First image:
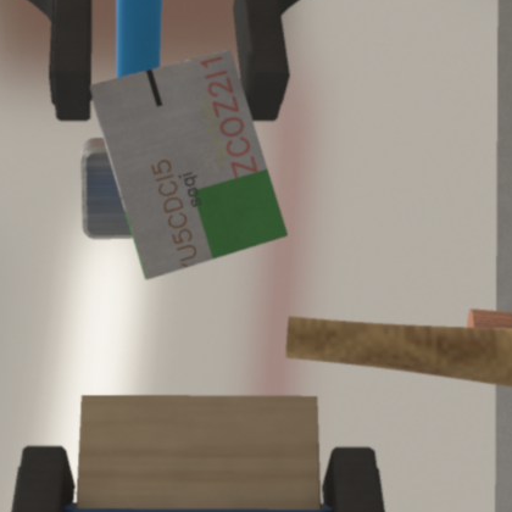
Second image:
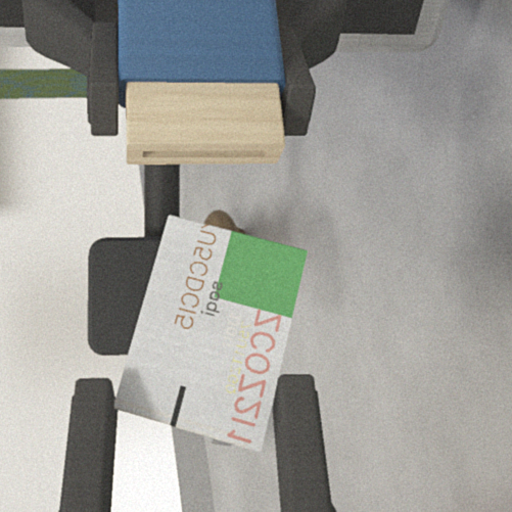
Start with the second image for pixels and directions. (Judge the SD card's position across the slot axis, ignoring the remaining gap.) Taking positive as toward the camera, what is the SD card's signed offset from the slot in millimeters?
+14 mm
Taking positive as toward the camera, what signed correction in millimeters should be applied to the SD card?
-14 mm
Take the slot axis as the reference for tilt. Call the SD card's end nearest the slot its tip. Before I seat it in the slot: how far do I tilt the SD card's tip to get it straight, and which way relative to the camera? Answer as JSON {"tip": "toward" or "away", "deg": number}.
{"tip": "away", "deg": 10}
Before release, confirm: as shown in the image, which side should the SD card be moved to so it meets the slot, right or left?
Left
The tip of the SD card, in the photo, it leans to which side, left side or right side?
right
